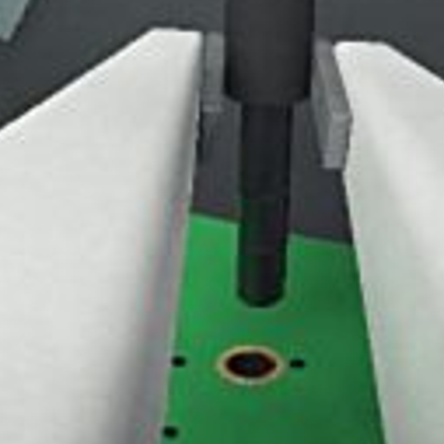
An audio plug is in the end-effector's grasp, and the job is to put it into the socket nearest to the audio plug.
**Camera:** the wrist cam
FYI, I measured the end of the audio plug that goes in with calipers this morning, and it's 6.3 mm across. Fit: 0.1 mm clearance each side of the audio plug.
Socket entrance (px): (250, 364)
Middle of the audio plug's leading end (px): (260, 299)
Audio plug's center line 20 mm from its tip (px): (265, 165)

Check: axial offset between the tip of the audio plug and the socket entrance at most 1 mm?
No
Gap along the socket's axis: 9 mm
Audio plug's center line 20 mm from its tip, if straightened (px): (267, 166)

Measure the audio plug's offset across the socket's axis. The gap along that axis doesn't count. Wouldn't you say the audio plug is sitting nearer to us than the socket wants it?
No

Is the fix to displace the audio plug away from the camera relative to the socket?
No

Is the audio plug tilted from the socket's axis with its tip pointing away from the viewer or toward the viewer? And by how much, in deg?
0°

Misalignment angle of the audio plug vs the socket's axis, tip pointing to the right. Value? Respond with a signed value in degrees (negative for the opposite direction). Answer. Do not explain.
1

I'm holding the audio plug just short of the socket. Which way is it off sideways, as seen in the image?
Right.

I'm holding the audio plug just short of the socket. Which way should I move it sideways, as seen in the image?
Left.
